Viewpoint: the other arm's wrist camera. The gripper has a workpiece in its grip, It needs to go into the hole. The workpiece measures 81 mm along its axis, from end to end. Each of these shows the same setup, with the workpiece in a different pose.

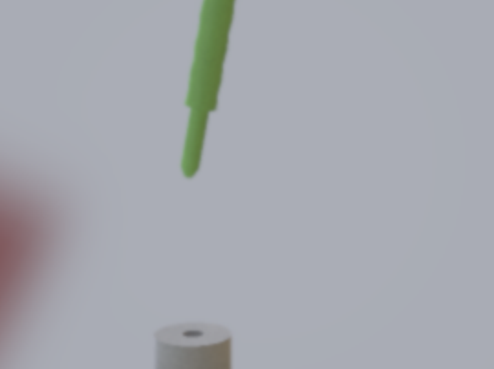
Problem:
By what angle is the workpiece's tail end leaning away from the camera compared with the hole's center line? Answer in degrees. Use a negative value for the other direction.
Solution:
-9

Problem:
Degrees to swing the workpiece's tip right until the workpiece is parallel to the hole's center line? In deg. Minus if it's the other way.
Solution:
10

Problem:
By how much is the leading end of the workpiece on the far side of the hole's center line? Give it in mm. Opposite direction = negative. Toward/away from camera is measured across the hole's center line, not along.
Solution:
1.2

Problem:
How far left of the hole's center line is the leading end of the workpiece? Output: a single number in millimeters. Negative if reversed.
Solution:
0.6
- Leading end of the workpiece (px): (188, 176)
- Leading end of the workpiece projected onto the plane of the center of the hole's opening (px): (189, 331)

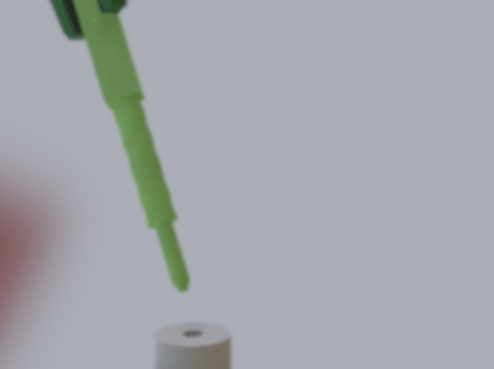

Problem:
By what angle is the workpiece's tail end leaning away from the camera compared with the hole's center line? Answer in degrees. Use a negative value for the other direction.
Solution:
18

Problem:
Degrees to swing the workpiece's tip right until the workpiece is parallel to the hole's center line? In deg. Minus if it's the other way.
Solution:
-17

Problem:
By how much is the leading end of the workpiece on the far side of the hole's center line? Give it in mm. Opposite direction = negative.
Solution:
1.9

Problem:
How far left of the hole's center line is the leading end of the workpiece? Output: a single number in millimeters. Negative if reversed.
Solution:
1.6
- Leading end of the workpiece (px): (184, 291)
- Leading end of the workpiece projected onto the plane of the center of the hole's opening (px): (184, 330)
